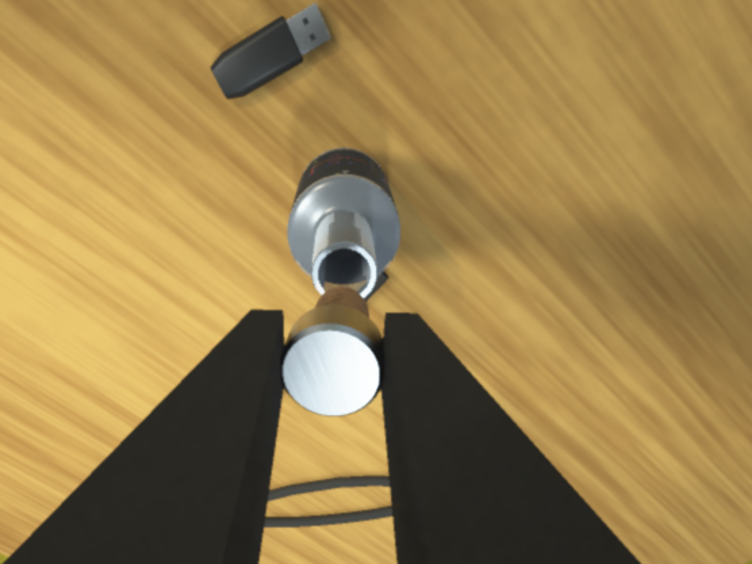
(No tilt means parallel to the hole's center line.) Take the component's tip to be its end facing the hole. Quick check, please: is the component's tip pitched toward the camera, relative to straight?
No

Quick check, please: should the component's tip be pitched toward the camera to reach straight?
Yes

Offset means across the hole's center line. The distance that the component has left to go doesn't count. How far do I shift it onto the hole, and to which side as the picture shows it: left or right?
1 mm to the right

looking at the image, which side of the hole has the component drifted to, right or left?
left

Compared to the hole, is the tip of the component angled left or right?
Right.
